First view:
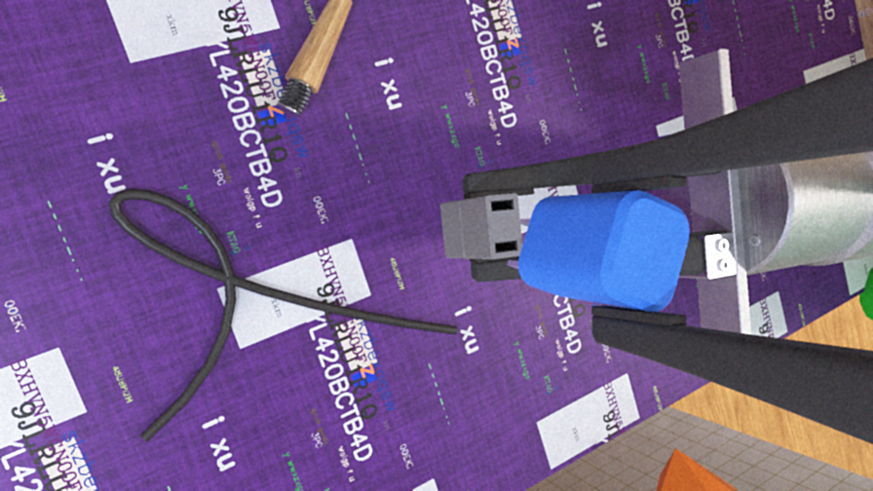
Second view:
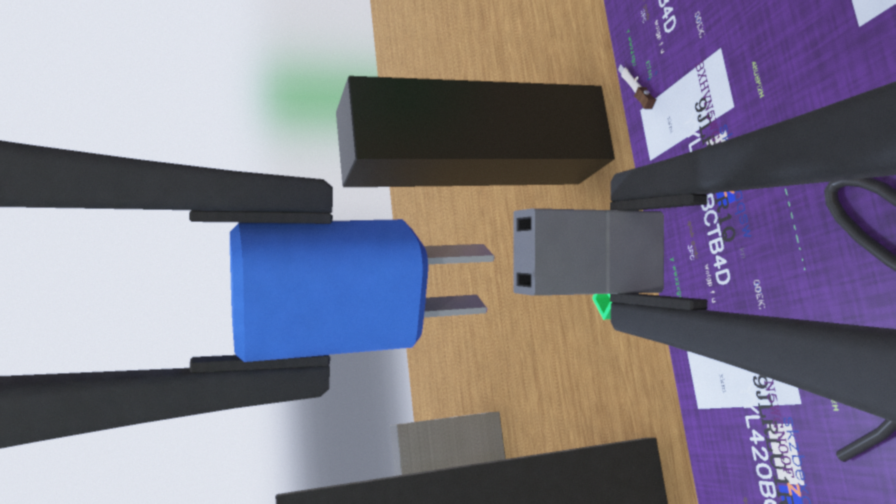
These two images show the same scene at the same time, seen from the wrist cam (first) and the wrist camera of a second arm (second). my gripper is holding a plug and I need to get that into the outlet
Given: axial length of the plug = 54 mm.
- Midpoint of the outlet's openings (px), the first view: (504, 226)
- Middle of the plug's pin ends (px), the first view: (522, 245)
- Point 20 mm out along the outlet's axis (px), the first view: (540, 223)
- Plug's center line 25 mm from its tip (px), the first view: (572, 247)
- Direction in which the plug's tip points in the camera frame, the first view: [-0.41, -0.03, 0.91]
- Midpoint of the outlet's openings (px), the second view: (523, 251)
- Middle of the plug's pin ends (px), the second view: (486, 278)
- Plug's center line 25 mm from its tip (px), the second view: (376, 284)
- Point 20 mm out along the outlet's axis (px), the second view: (440, 251)
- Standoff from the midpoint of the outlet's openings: 9.2 mm
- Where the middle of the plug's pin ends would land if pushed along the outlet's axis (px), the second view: (523, 277)
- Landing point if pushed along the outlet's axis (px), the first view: (506, 245)

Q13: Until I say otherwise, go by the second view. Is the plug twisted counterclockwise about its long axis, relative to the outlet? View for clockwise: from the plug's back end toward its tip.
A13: No

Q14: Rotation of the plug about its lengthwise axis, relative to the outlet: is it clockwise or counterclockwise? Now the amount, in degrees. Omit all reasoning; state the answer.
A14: Clockwise, 24°

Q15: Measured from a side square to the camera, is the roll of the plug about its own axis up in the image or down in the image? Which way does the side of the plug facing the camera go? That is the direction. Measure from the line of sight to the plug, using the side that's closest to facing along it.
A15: Down

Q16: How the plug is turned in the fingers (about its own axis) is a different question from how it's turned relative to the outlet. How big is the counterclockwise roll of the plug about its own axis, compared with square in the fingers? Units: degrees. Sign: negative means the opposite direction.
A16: -18
